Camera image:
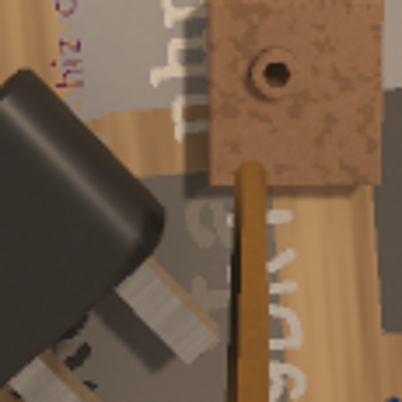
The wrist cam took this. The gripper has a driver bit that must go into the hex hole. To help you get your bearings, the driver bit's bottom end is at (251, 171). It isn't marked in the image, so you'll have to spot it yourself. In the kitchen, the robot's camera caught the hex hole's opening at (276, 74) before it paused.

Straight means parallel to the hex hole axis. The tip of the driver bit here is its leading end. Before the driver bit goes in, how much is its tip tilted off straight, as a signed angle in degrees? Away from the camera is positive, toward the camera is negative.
-20°

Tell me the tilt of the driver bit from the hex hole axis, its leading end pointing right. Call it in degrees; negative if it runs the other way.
+4

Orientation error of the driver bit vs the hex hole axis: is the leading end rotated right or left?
Right

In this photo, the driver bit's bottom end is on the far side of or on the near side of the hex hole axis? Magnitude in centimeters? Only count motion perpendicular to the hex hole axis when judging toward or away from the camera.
Far side, 0.6 cm

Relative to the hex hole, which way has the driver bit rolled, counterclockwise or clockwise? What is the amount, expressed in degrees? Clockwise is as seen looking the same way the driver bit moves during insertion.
Unclear from this view: somewhere between 8° clockwise and 22° counterclockwise. I'd look again from closer, or from another side.

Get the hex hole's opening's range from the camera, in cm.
15.4 cm

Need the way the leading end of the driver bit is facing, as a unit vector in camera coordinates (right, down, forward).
[0.01, -0.46, 0.89]

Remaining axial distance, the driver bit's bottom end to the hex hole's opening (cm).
Unclear from nearly end-on: roughly 1.9 to 3.5 cm. A look from the side would settle it.

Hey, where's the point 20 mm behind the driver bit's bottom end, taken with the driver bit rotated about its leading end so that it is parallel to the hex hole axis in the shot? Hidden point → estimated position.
(255, 234)

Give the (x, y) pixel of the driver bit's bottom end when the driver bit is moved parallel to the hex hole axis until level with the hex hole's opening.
(247, 116)
